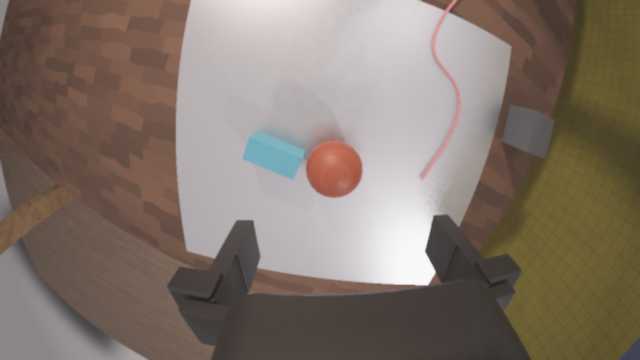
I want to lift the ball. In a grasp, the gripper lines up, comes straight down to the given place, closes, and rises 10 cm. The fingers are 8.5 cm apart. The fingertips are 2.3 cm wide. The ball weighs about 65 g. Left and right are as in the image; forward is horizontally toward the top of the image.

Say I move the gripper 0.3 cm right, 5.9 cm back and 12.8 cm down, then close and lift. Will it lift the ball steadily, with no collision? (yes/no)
no

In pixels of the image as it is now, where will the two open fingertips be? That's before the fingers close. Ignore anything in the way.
(295, 212) and (374, 210)

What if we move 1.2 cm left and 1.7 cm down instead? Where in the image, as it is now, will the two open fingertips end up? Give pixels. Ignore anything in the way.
(244, 219) and (397, 217)

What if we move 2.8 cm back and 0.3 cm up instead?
(263, 282) and (418, 276)

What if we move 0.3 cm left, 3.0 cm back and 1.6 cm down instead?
(265, 262) and (403, 258)

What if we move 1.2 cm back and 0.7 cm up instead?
(257, 267) and (427, 261)
